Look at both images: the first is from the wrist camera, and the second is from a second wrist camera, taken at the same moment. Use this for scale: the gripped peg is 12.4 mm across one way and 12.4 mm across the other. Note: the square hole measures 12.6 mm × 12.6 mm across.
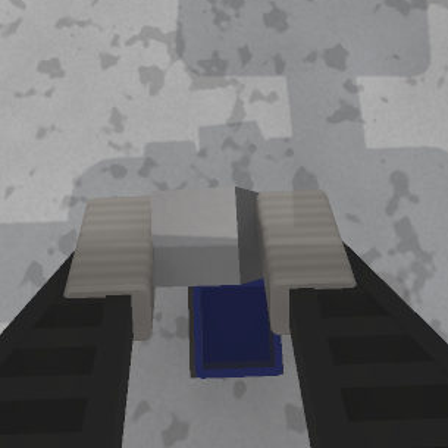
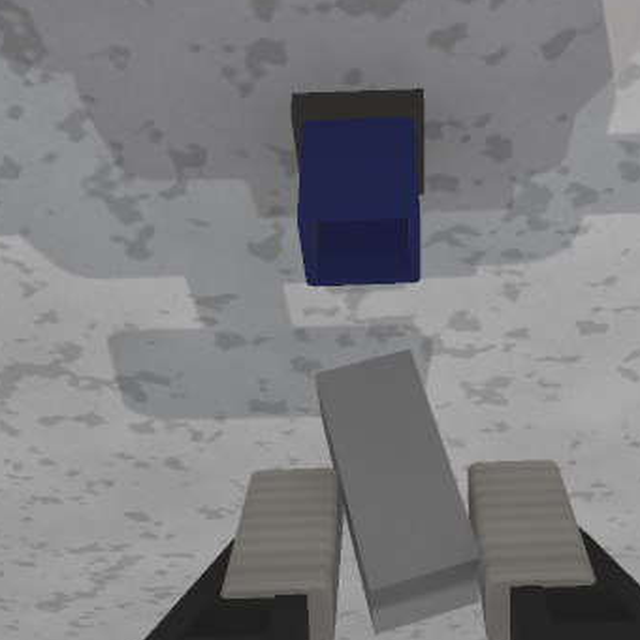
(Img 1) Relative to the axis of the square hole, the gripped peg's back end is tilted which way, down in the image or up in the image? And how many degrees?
Down, 3°

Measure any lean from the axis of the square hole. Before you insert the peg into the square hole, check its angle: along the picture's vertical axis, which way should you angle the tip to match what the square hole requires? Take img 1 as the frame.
Down

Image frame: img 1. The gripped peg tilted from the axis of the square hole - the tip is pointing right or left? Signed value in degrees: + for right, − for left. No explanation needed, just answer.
14

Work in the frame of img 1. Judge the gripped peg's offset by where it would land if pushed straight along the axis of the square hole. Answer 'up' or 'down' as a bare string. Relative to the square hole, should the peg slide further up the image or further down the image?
down

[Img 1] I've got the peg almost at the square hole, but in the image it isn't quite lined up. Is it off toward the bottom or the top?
top
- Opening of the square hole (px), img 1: (237, 326)
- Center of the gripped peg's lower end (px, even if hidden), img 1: (235, 235)
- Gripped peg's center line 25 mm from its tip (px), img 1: (197, 236)
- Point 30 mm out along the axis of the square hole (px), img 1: (244, 337)
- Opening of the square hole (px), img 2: (361, 250)
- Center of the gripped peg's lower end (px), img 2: (365, 387)
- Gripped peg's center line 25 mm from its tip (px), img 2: (421, 579)
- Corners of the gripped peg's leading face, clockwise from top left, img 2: (314, 373), (410, 348), (412, 400), (322, 424)
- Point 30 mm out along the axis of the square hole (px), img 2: (361, 482)
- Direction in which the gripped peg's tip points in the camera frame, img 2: [-0.27, -0.65, 0.71]
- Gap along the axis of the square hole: 11.4 mm
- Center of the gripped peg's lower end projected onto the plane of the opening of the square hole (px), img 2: (365, 312)
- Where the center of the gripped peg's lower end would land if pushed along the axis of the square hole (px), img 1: (233, 239)
